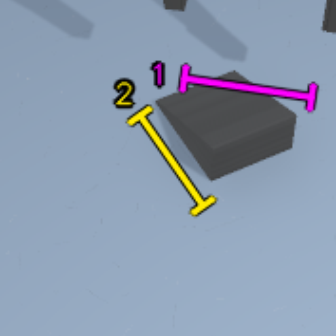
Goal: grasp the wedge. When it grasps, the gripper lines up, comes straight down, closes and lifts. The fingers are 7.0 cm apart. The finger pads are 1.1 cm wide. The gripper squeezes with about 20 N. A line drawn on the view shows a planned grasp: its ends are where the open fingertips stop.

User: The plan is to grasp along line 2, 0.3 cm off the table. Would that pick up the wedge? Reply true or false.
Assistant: false
